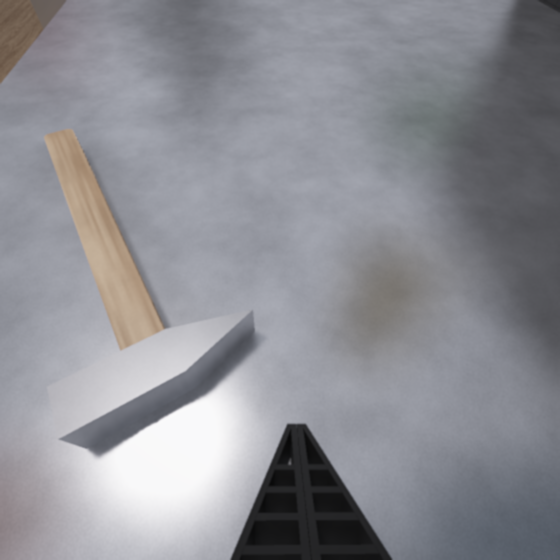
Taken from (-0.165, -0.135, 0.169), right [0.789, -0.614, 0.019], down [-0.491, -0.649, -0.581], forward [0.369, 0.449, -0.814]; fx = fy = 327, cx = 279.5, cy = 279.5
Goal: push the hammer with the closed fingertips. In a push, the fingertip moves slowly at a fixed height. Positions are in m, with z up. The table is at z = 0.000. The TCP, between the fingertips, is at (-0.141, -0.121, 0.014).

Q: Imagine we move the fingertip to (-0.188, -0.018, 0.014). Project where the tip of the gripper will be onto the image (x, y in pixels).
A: (100, 327)

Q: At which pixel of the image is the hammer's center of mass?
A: (141, 348)

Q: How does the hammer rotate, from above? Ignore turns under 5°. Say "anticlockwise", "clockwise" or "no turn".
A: no turn

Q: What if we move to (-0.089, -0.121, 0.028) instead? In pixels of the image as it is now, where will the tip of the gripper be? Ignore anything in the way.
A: (385, 357)

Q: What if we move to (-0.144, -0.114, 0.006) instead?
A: (281, 434)

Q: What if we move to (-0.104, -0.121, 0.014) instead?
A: (355, 388)

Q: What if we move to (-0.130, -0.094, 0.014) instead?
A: (278, 376)

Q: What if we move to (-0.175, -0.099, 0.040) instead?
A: (188, 436)

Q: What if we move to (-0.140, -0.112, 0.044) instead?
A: (286, 403)
